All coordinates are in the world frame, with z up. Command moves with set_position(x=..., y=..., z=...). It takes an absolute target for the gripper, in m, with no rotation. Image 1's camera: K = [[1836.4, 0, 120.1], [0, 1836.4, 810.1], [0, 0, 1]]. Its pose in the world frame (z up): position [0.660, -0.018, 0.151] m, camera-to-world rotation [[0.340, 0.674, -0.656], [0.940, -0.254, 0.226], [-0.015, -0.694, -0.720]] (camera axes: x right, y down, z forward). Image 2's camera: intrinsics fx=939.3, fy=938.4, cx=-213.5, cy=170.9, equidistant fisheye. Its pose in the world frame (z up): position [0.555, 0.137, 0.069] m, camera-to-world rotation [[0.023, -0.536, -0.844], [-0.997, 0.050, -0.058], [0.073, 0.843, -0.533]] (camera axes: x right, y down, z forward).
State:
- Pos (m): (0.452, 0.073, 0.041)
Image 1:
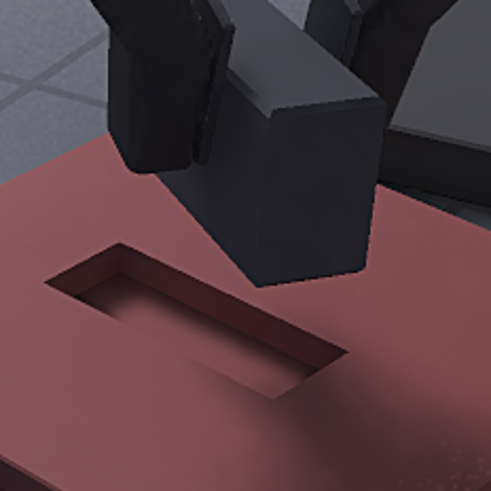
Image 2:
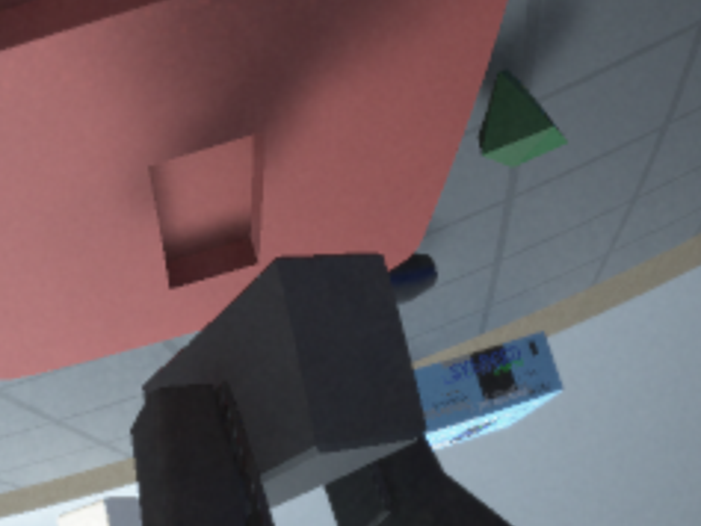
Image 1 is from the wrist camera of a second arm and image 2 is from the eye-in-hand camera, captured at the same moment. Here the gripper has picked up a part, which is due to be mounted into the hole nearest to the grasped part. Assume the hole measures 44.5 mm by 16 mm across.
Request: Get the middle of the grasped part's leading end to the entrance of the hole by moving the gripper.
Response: set_position(x=0.445, y=0.069, z=0.022)
